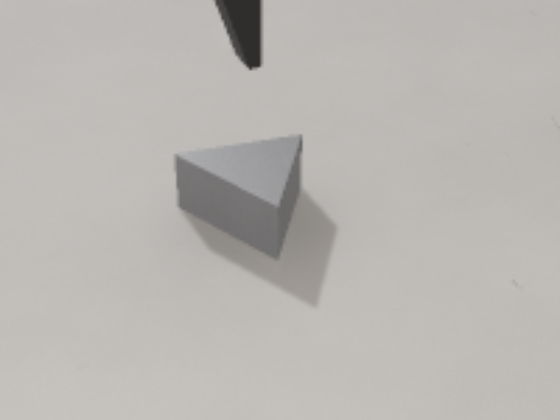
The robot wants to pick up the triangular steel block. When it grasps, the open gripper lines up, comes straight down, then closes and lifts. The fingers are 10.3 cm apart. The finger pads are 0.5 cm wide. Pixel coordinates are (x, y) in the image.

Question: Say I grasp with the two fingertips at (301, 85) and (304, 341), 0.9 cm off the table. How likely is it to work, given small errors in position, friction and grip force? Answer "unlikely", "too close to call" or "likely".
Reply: too close to call
